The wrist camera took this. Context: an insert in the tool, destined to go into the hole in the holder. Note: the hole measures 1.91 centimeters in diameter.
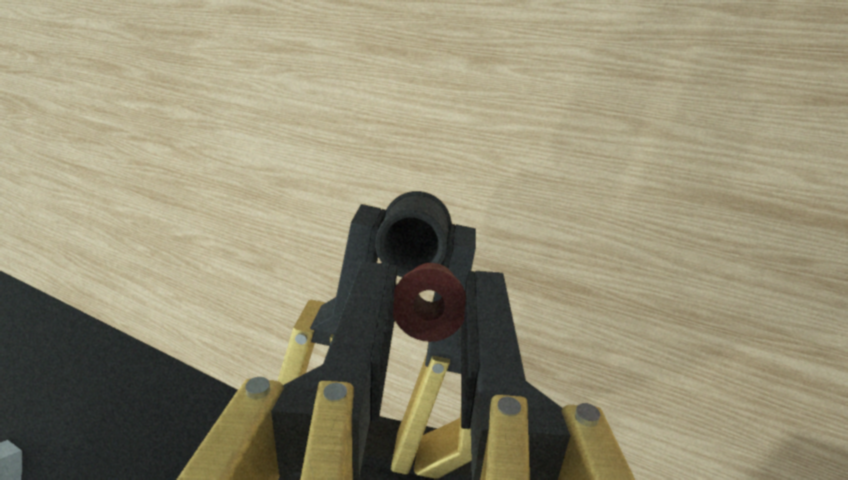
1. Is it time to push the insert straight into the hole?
No. Tilt the insert's rear end 3 degrees to the far side, pivoting on its leading end. Shift the insert 9 mm left and 4 mm to the near side. Then guide it straight in.

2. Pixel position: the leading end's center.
(431, 287)

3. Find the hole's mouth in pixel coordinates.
(411, 245)

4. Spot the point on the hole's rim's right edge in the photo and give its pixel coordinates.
(437, 250)

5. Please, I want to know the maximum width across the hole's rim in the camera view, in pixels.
55

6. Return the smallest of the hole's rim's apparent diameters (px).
53

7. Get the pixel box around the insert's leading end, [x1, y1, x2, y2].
[406, 263, 457, 311]

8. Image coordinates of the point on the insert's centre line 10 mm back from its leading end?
(430, 297)

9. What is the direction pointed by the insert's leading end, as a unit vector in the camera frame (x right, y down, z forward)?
[0.05, -0.21, 0.98]

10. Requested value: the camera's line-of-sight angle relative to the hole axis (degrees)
15

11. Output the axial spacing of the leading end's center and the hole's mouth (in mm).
29

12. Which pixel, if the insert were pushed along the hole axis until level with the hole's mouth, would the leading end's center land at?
(435, 260)

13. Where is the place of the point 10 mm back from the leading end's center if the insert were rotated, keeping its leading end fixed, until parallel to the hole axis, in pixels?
(430, 299)

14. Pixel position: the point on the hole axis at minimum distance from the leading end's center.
(403, 269)
